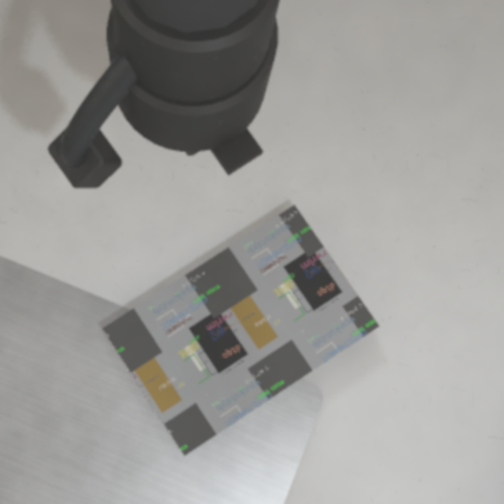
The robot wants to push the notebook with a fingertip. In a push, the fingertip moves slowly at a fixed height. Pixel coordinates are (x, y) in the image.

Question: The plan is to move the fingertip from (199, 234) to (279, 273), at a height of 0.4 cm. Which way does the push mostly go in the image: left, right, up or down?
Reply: right

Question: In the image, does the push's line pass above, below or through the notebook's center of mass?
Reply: Above it

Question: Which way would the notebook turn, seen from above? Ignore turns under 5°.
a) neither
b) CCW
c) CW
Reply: c
